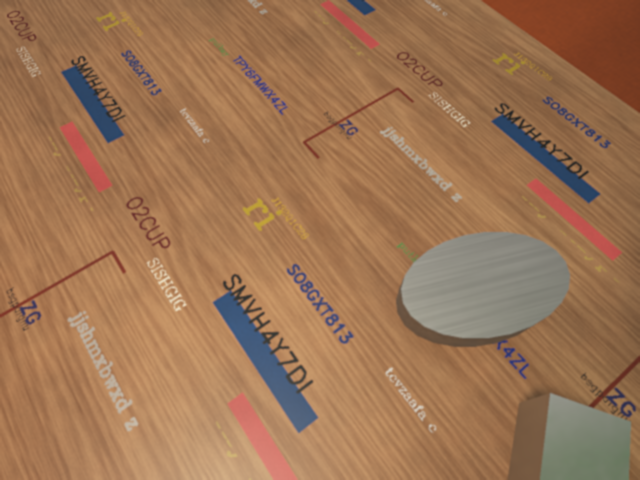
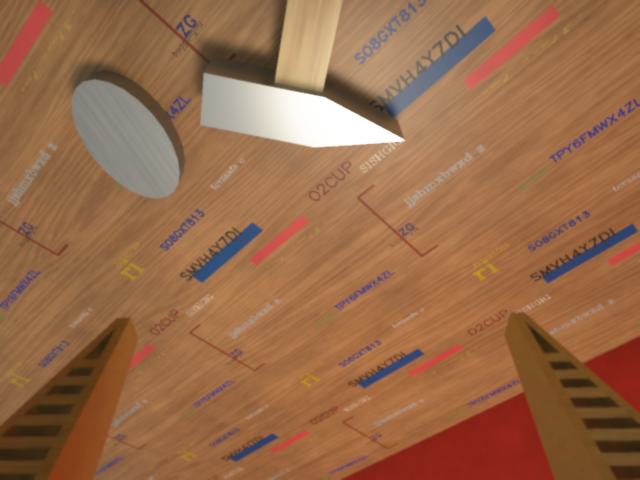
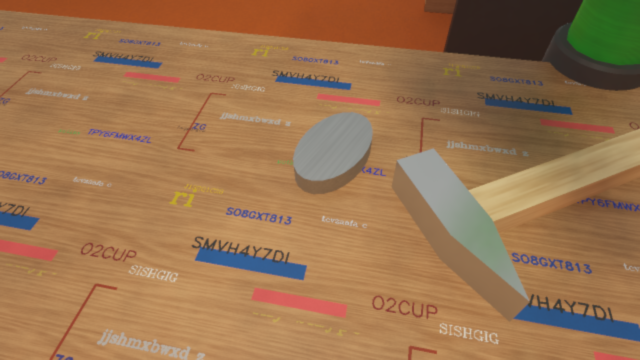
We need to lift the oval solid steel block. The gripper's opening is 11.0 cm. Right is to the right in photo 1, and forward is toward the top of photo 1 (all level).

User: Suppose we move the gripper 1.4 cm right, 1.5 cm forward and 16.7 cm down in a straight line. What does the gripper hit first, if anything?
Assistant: Nothing
